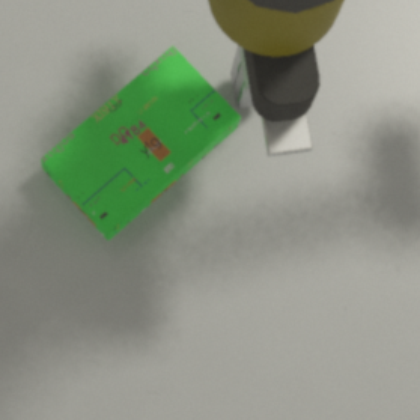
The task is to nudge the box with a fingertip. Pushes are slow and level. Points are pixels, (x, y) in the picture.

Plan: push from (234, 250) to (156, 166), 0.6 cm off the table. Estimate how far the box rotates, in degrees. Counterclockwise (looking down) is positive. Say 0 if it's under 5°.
0
